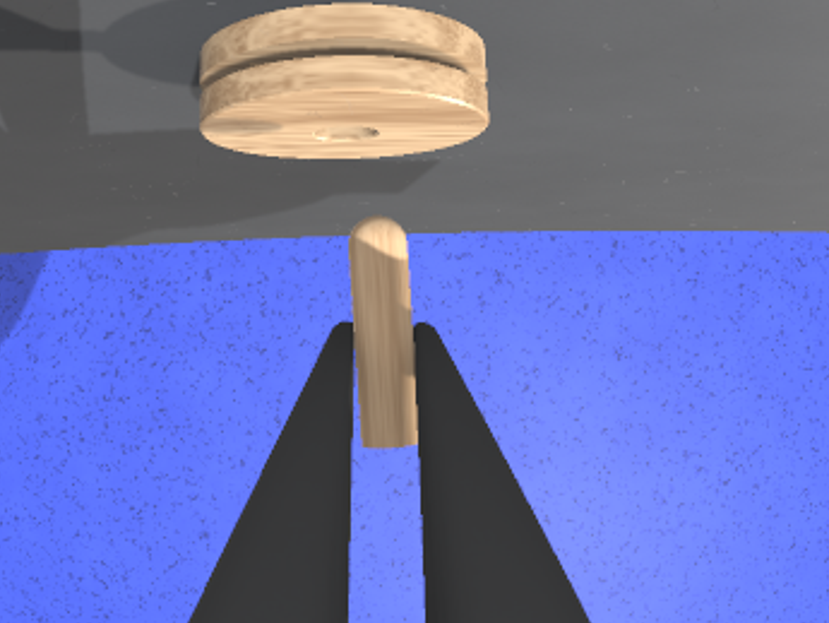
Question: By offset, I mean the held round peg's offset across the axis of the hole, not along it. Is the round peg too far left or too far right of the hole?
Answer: right
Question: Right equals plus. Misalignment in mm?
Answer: 4 mm
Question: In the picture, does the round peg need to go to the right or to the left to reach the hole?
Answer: It needs to go to the left.
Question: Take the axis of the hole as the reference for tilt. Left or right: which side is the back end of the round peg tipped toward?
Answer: Right
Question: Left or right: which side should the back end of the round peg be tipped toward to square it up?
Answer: Left
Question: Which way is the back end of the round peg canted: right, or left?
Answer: It's canted right.
